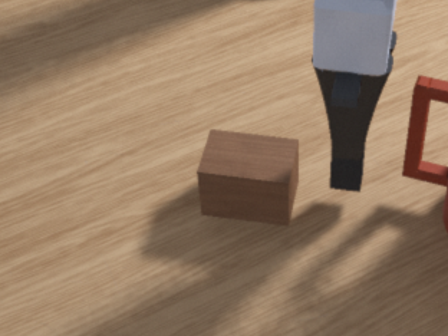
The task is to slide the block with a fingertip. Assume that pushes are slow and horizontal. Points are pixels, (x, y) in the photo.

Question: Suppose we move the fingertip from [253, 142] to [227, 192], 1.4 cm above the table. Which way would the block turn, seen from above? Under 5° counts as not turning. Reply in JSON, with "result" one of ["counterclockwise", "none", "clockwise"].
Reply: {"result": "counterclockwise"}
